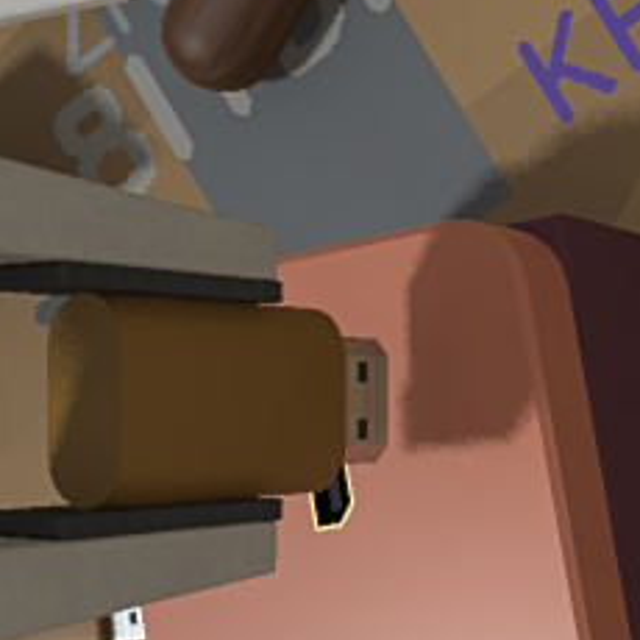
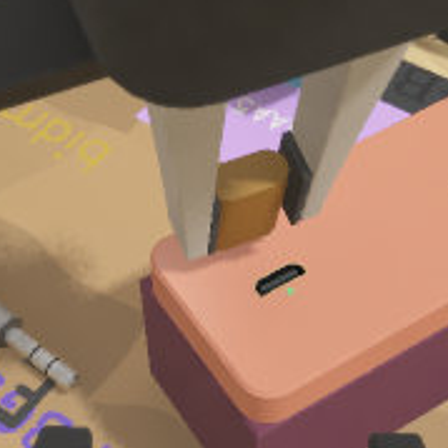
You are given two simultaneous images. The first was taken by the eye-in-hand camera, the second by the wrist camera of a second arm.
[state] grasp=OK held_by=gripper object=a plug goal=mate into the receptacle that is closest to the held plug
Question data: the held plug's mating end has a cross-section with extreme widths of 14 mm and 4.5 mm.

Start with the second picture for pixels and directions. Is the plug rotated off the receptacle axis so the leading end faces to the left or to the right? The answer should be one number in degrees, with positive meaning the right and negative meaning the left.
-4

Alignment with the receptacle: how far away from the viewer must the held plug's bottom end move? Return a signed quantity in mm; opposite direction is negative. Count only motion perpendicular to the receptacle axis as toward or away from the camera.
-5.8

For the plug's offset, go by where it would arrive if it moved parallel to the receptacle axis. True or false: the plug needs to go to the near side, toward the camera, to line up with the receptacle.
True

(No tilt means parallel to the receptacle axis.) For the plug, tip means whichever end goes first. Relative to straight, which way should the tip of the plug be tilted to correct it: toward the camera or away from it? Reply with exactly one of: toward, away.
toward

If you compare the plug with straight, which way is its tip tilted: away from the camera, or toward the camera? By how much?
Away from the camera, 13 degrees

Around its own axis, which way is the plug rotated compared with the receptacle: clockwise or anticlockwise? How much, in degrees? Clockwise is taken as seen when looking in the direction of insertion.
10° clockwise

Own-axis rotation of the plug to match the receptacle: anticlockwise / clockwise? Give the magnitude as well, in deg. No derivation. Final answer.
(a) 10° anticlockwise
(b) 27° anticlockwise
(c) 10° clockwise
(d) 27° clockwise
a
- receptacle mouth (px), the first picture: (325, 465)
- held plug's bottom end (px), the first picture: (374, 400)
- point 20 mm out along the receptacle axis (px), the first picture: (219, 479)
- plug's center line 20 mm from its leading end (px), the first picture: (228, 400)
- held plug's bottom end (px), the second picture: (235, 242)
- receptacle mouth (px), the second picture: (278, 278)
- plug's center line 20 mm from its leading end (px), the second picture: (241, 207)
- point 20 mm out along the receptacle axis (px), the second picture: (282, 229)
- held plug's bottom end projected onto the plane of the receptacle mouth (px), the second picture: (235, 258)
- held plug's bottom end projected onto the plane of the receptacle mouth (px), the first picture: (404, 398)
